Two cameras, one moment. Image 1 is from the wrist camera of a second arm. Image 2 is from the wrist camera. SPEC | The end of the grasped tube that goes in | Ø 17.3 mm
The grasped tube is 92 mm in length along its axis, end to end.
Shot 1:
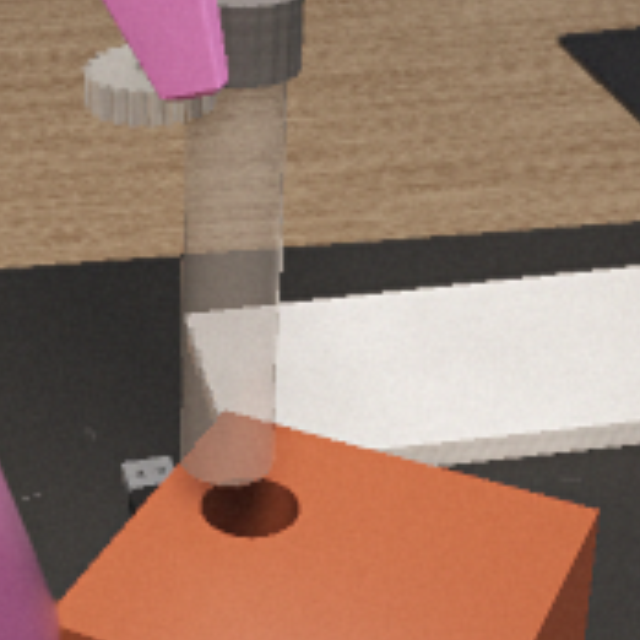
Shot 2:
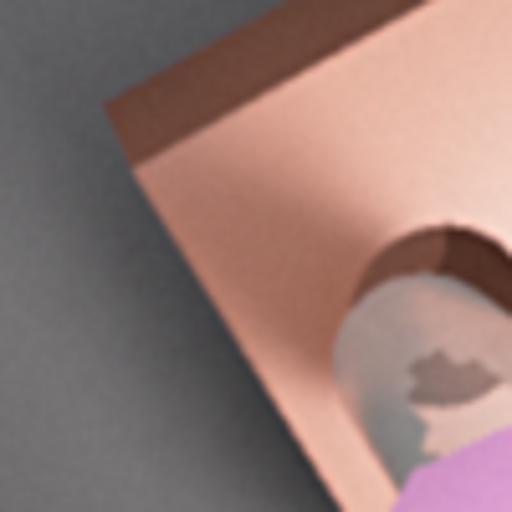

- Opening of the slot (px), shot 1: [249, 506]
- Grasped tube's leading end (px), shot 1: [226, 464]
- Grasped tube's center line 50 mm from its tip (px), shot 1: [232, 221]
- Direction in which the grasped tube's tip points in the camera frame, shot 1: [0.03, 0.91, 0.42]
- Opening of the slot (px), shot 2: [444, 317]
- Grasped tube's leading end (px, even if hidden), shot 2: [421, 363]
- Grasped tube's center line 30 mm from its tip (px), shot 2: [486, 432]
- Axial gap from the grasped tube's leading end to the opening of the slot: 8.3 mm
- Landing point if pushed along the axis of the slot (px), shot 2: [403, 342]
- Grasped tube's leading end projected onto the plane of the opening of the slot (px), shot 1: [227, 500]

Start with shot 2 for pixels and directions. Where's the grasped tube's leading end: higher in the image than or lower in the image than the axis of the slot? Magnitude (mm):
Lower, 2.2 mm

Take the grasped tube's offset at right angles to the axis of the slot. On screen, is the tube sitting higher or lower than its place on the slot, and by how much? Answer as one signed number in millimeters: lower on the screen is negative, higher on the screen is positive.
-2.2 mm

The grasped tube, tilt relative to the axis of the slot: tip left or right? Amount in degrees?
Right, 2°

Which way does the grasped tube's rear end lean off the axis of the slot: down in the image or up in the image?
Up

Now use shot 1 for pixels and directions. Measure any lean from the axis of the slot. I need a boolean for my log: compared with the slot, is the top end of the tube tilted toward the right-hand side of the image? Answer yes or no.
yes
